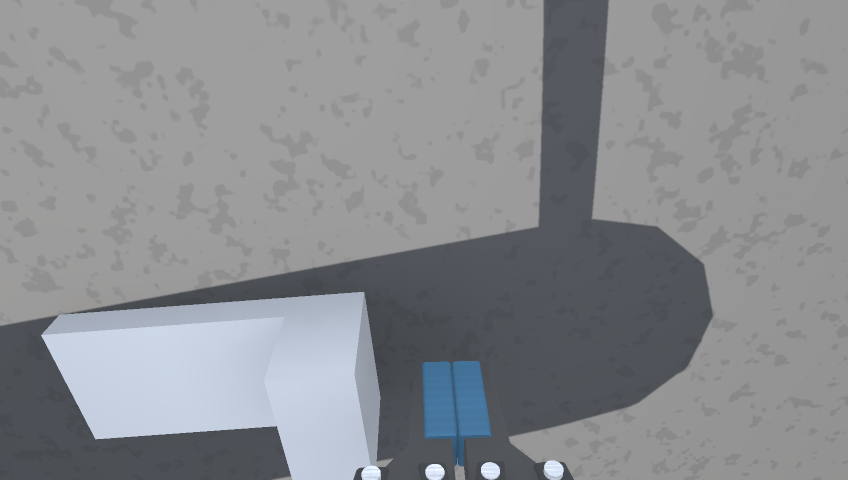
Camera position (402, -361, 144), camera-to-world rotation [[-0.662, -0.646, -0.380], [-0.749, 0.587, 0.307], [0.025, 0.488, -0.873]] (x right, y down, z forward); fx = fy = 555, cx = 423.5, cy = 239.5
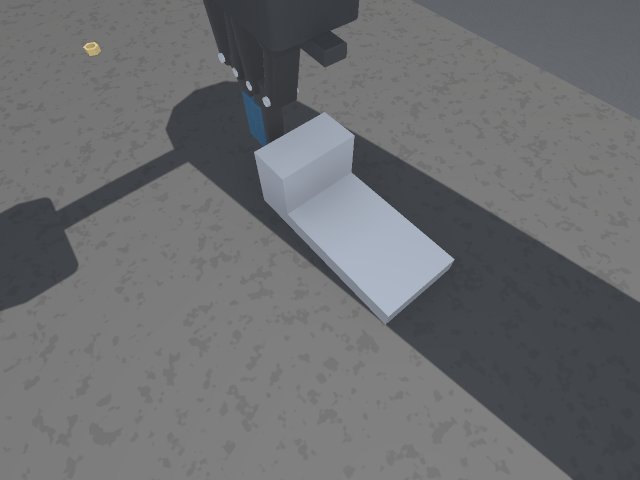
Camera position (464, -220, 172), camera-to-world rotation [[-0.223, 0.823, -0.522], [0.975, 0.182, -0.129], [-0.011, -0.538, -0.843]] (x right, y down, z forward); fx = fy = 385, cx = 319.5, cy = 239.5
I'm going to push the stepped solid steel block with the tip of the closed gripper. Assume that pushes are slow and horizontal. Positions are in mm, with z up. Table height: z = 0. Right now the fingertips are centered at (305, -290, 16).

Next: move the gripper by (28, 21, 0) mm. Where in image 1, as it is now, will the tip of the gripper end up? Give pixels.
(338, 360)

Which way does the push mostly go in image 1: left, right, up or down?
left

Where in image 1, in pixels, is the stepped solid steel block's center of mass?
(263, 381)

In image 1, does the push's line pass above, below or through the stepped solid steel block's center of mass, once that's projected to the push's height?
Above it

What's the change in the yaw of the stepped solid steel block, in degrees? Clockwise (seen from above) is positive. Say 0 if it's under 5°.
-8

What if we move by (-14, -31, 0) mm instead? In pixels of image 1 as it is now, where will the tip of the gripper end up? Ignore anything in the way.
(561, 349)

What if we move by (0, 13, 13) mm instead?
(419, 430)
